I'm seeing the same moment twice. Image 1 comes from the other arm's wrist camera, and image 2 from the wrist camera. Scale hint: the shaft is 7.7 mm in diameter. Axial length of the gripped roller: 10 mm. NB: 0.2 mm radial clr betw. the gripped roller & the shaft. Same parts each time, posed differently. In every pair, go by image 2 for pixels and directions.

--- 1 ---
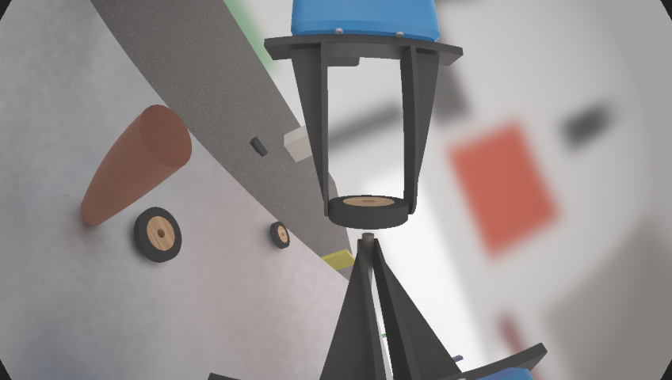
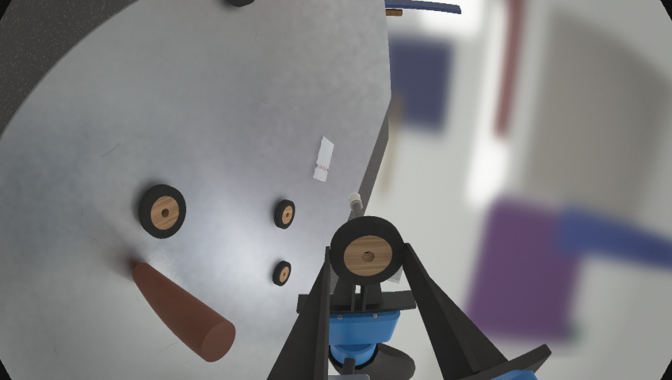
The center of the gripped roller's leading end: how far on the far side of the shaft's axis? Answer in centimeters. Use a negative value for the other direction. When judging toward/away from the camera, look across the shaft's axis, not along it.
0.0
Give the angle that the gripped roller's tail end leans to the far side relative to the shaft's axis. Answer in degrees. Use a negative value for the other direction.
0
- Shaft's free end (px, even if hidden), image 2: [364, 240]

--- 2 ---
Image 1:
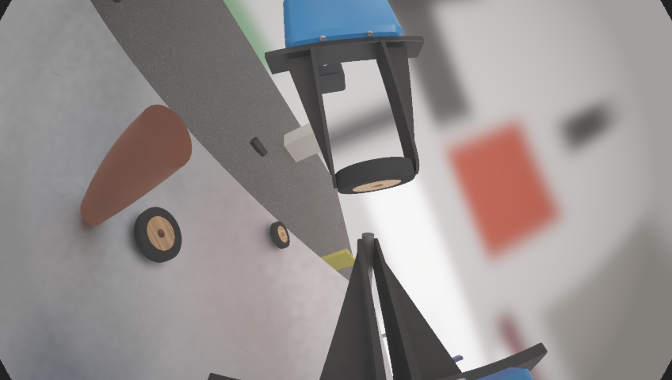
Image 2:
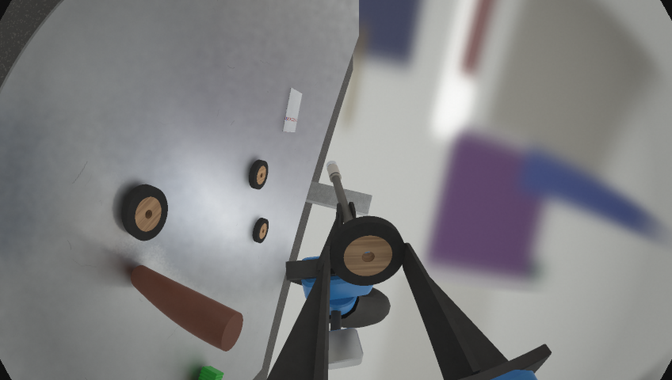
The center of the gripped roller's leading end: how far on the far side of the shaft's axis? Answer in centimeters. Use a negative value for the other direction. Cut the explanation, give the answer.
-0.2
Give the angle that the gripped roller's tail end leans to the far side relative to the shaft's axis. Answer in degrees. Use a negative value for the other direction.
-19
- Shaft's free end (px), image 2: [349, 223]

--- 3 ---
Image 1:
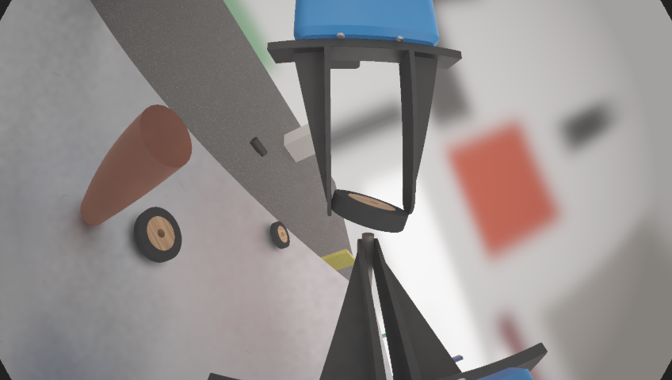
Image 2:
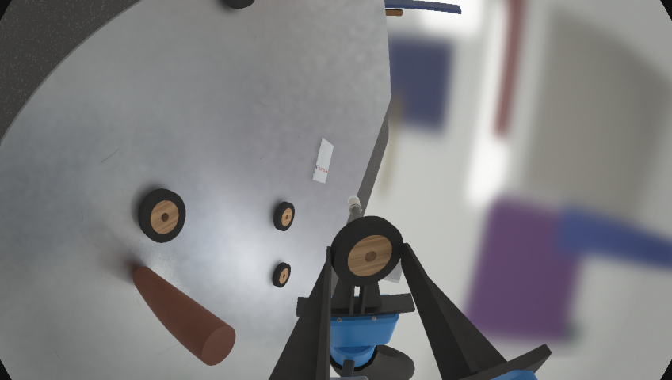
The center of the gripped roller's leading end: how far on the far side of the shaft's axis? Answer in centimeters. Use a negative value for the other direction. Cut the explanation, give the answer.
-0.4
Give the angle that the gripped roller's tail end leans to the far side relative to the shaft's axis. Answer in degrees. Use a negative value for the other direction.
4
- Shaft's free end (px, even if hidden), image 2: [363, 245]

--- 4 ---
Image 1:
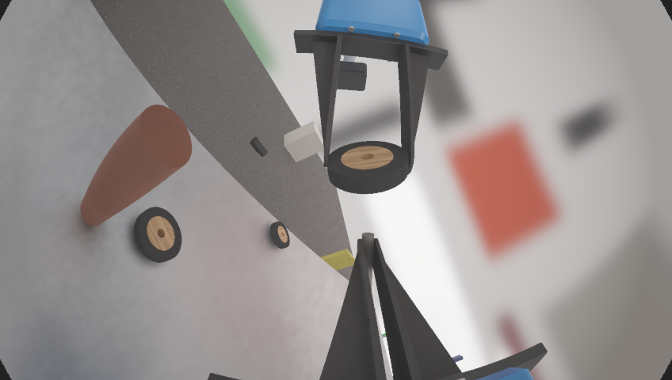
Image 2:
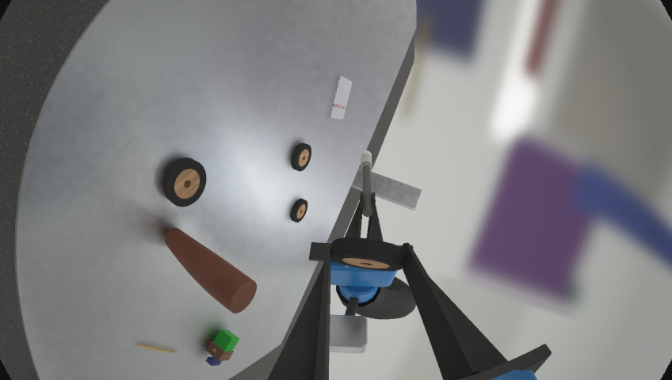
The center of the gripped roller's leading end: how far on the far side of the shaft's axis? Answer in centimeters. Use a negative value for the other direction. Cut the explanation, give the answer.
-0.4
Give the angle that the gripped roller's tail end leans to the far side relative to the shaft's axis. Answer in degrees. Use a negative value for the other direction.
25
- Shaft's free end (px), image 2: [367, 213]

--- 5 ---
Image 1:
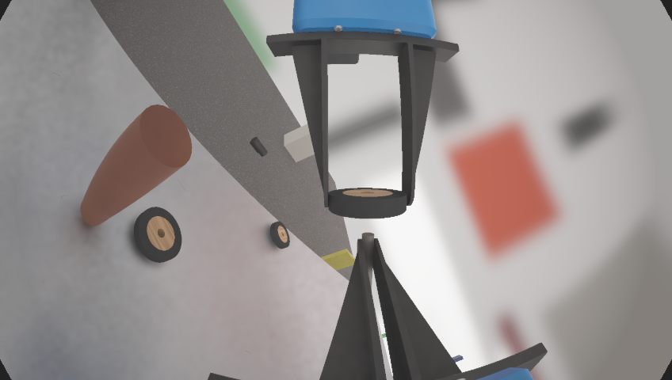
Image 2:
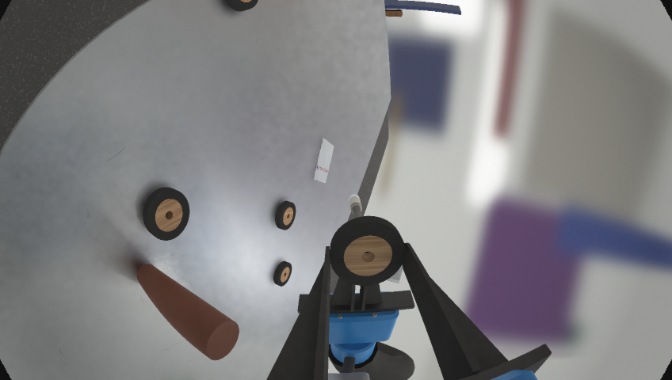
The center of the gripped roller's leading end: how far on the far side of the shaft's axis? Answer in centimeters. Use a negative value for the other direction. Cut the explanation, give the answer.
-0.4
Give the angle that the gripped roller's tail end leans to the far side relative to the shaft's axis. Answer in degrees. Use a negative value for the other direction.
0
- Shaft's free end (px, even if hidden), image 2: [363, 242]

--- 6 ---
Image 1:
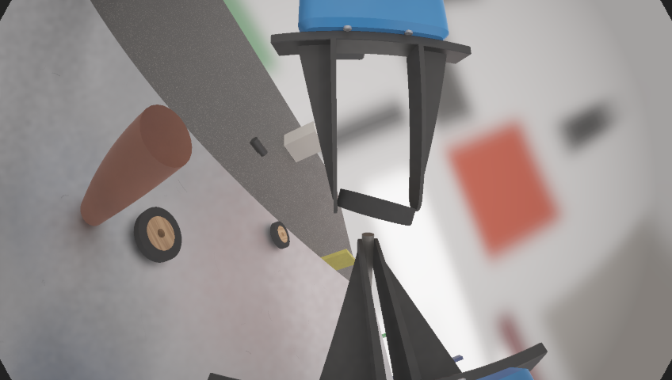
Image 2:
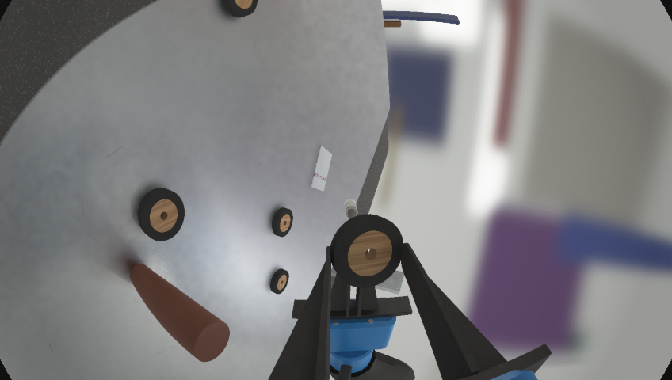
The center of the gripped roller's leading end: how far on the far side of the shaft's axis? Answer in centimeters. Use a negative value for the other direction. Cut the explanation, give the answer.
-0.1
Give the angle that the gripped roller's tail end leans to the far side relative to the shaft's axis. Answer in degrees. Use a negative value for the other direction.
-5
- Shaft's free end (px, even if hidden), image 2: [357, 243]
